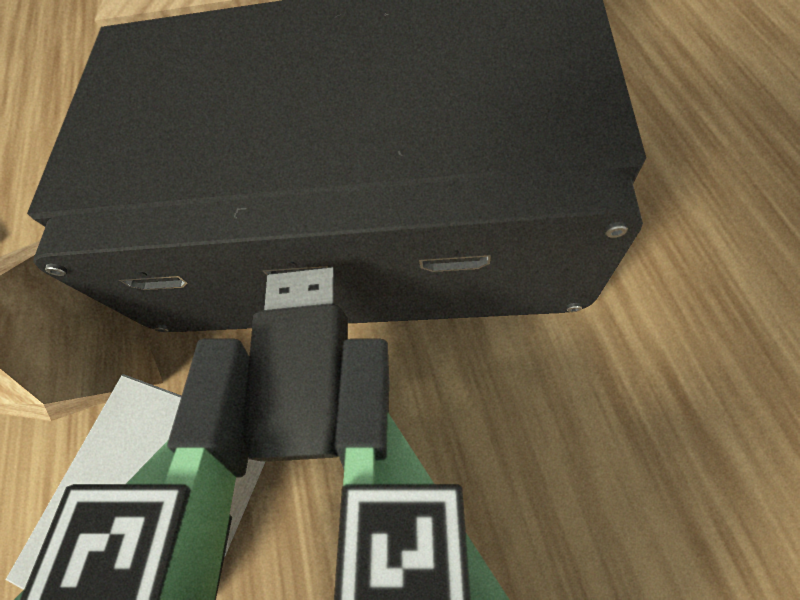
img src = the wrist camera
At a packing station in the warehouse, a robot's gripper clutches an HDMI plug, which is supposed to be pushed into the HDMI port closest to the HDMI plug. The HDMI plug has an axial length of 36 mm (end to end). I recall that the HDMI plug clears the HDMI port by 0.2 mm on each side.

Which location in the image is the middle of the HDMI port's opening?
[299, 274]
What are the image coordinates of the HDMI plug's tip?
[303, 275]
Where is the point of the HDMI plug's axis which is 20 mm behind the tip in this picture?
[299, 367]
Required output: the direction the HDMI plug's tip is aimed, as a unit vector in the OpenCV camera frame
[-0.04, -0.91, 0.41]
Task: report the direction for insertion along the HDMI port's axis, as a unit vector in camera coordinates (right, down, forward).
[0.00, -0.92, 0.40]
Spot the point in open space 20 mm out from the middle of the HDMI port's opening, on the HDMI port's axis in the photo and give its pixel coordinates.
[290, 356]
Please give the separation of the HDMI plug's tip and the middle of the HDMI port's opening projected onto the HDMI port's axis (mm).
5.3
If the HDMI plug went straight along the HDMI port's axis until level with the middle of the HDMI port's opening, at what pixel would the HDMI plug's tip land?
[305, 253]
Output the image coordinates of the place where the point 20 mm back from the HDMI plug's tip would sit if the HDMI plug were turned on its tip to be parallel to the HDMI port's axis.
[294, 367]
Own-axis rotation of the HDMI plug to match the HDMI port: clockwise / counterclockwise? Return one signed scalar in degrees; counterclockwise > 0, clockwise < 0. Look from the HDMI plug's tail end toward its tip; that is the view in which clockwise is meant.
-1
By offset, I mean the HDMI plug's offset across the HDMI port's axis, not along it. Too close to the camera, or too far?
Too close.
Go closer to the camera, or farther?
Farther.
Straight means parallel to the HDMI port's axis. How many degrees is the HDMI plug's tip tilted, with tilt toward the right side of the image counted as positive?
-2°
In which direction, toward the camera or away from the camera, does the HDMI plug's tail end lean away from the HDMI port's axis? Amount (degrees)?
1 degree toward
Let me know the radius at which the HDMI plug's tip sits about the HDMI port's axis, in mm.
10.6
